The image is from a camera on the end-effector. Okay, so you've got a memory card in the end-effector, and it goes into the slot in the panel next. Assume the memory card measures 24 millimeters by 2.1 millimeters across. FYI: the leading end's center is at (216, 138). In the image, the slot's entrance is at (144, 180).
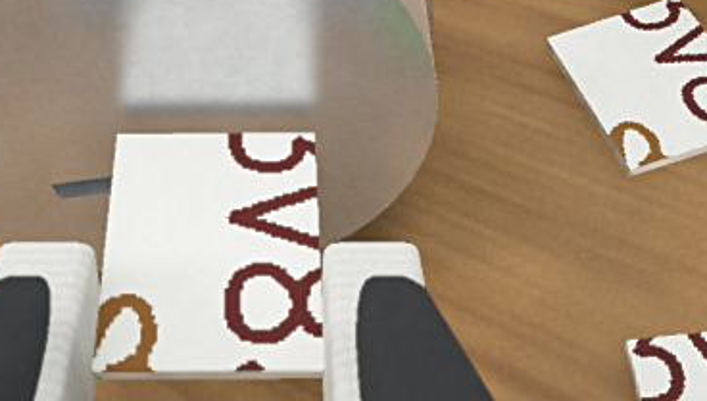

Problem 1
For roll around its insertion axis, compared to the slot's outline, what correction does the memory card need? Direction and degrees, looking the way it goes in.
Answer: Counterclockwise 11.4°
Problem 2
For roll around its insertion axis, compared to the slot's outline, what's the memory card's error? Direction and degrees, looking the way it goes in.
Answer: Clockwise 11.4°
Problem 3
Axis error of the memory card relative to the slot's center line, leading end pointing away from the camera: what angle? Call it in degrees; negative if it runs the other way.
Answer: -0.9
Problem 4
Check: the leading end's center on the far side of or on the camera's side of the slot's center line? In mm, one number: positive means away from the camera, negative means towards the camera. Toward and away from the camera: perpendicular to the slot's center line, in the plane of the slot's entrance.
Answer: -12.8
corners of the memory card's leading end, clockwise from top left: (117, 132), (314, 132), (313, 143), (119, 143)
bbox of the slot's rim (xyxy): [51, 161, 238, 199]
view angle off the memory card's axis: 50.3 degrees
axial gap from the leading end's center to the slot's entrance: 2.5 mm
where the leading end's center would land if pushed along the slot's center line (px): (216, 122)
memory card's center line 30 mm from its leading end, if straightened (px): (208, 355)
